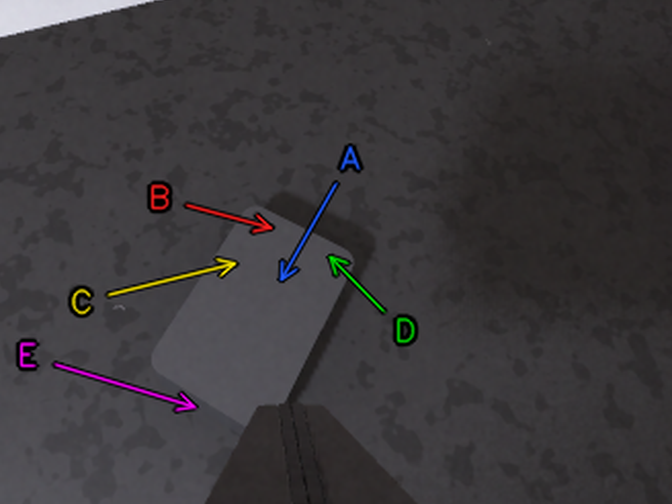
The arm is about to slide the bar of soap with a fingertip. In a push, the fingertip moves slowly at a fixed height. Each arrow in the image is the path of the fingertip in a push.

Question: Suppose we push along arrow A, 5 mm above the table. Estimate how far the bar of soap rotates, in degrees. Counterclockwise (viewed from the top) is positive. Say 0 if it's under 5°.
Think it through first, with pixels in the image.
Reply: The push goes from (336, 183) to (281, 279).
In the image, it goes mostly down.
The center of mass is at (256, 317). Projected to the push's height, it's at (256, 322).
The push's line passes through the center of mass.
Pushing down, through the center of mass, slides it with almost no turn.
Answer: 0
